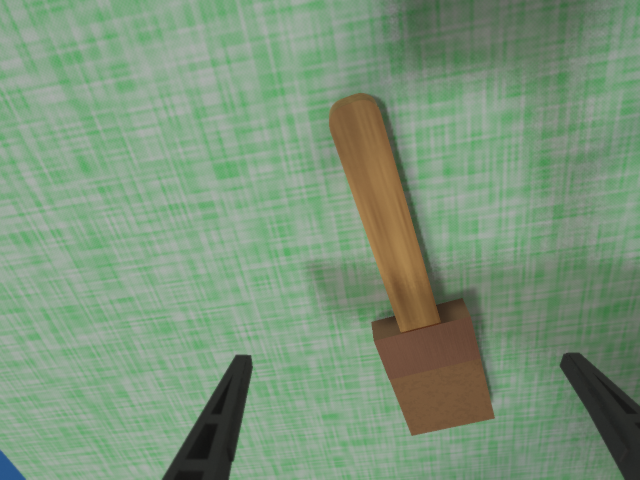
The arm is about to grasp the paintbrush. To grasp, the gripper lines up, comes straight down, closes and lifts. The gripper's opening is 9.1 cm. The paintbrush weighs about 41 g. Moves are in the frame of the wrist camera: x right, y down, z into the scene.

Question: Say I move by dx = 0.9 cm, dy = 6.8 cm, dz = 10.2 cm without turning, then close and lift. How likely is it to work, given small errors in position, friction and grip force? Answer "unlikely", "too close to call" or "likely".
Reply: unlikely

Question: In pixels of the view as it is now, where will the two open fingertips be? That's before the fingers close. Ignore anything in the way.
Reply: (299, 434) and (470, 434)

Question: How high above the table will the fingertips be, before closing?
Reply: 1.0 cm

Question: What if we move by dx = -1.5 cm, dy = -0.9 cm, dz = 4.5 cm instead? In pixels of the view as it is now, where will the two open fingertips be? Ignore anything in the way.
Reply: (233, 306) and (460, 304)

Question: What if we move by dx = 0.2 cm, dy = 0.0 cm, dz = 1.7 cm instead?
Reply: (265, 347) and (538, 345)

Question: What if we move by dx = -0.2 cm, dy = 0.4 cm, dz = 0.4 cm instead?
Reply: (248, 368) and (546, 367)

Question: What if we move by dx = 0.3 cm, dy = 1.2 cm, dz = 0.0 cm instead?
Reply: (262, 402) and (571, 401)

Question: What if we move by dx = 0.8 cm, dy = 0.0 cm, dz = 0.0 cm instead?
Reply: (278, 360) and (587, 359)

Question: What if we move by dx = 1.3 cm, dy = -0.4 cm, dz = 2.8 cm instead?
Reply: (299, 327) and (553, 325)
